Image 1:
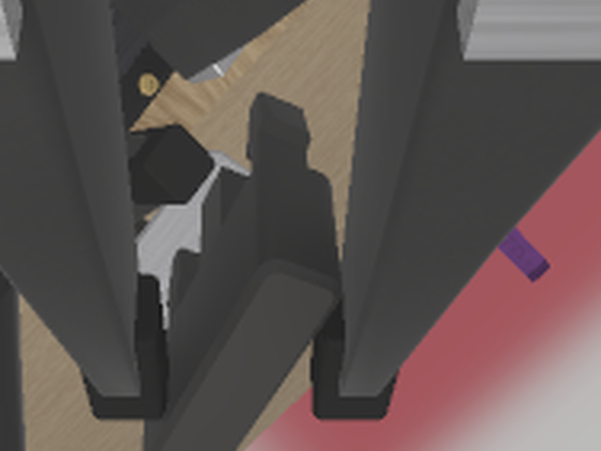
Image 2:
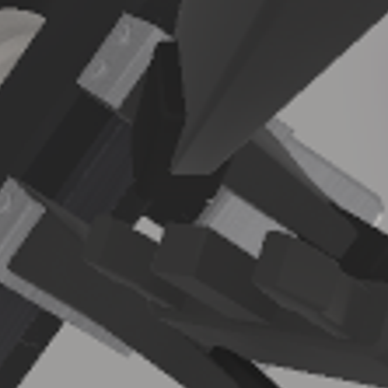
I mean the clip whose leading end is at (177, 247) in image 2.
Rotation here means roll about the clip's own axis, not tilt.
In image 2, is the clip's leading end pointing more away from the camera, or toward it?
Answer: Toward

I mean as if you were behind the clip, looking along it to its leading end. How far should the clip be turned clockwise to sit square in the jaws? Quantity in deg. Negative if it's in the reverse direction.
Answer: -24

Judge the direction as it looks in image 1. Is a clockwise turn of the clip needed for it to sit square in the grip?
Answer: No

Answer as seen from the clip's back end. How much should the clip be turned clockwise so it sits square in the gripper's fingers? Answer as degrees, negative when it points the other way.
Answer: -24
